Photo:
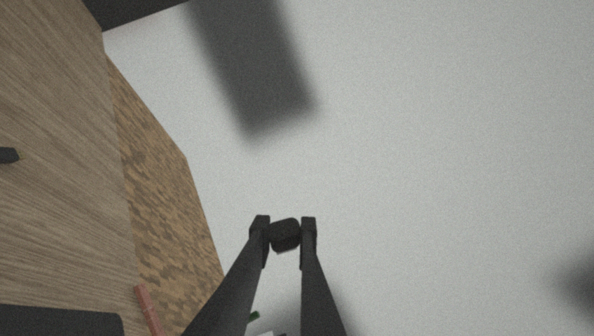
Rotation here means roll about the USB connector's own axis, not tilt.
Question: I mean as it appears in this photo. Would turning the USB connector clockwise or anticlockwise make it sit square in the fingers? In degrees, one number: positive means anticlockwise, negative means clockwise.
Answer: -19

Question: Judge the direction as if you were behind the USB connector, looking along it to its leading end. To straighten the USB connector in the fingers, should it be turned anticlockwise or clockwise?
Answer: Clockwise
